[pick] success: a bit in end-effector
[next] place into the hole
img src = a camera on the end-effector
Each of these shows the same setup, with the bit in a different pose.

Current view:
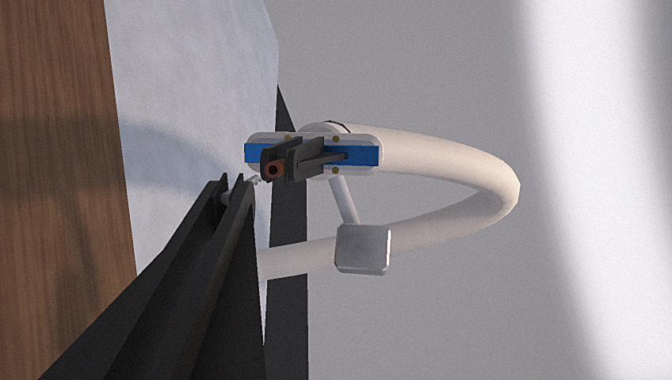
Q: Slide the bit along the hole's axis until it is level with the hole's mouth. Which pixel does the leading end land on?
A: [273, 172]
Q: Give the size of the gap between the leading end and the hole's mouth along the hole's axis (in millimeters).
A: 25.8 mm

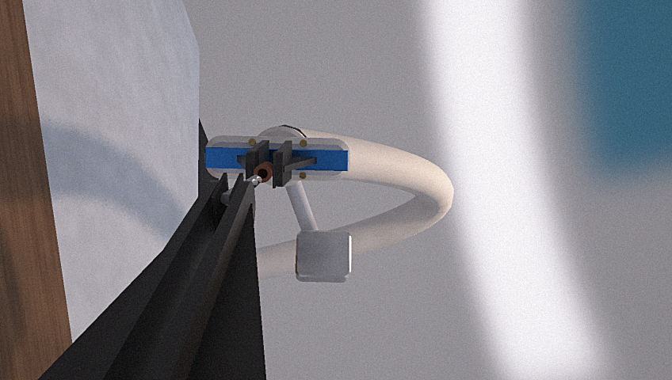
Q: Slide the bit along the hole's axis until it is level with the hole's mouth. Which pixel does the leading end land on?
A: [260, 175]
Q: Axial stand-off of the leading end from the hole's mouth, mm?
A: Can't tell exactly from nearly end-on: probably 1 to 24 mm. A side view would help.

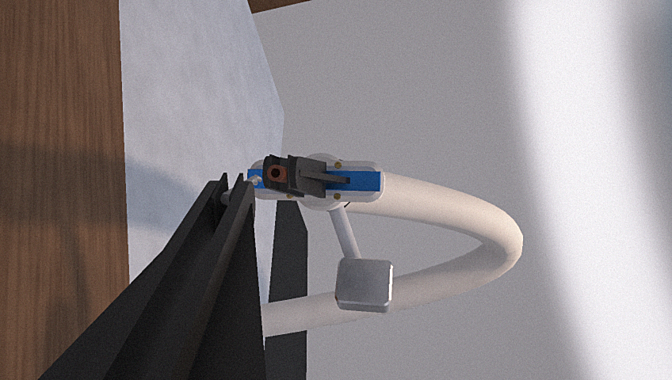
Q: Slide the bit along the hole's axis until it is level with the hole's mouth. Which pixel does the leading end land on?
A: [274, 181]
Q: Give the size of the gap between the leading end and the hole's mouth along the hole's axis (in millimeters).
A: 27.8 mm

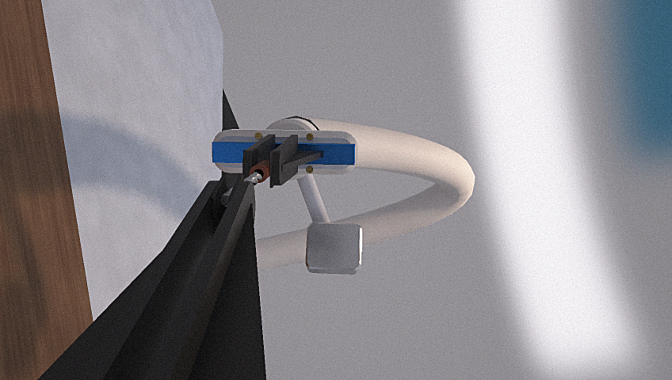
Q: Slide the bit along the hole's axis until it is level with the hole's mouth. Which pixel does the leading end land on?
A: [261, 172]
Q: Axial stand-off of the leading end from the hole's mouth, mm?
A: Can't tell exactly from nearly end-on: probably 0 to 23 mm. A side view would help.

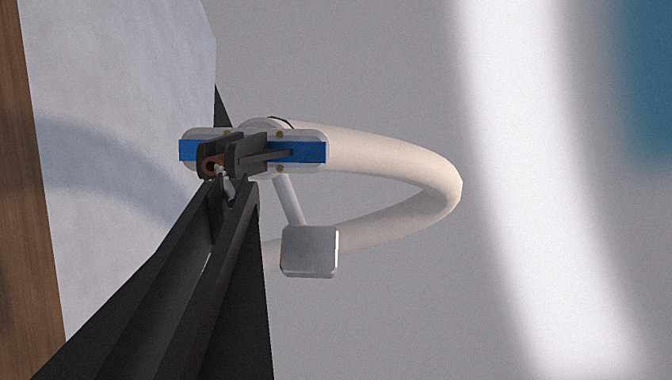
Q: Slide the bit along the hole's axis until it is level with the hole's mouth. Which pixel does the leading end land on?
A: [220, 166]
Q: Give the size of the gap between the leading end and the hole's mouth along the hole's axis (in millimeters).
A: 4.2 mm

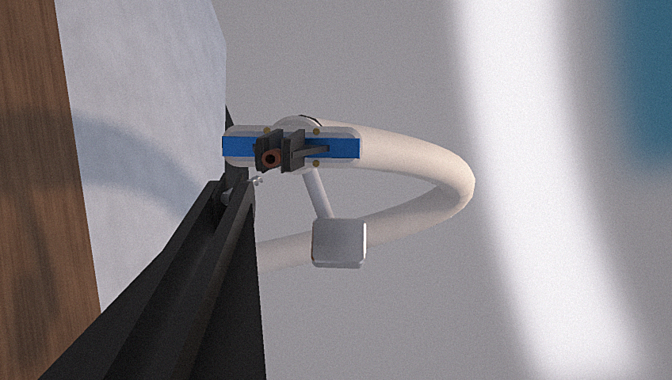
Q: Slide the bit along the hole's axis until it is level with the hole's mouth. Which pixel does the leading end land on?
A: [267, 173]
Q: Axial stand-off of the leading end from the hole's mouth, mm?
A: Can't tell exactly from nearly end-on: probably 11 to 35 mm. A side view would help.

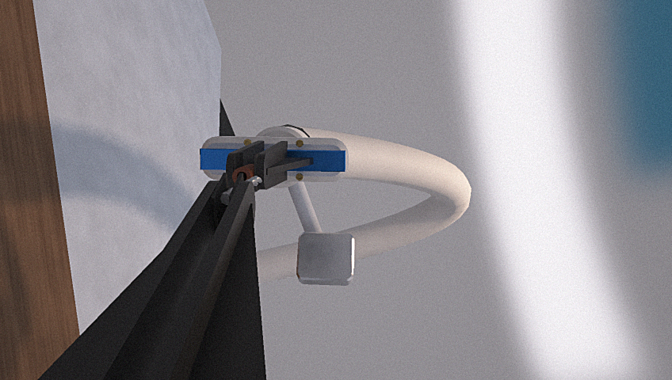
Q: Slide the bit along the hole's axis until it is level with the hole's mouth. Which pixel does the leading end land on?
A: [259, 178]
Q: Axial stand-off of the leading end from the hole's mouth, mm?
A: Can't tell exactly from nearly end-on: probably 0 to 16 mm. A side view would help.

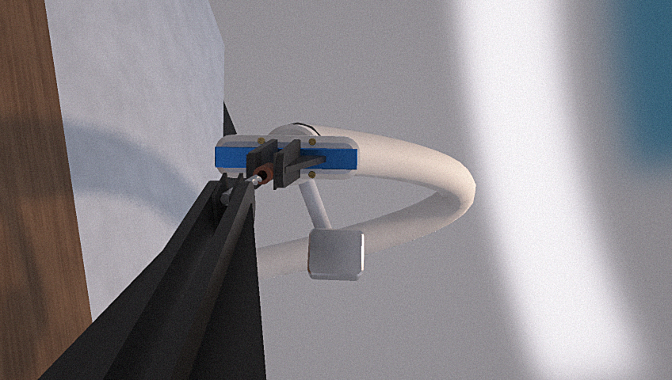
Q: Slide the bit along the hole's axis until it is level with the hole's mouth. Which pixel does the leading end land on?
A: [262, 175]
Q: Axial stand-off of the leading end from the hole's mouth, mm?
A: Can't tell exactly from nearly end-on: probably 0 to 23 mm. A side view would help.
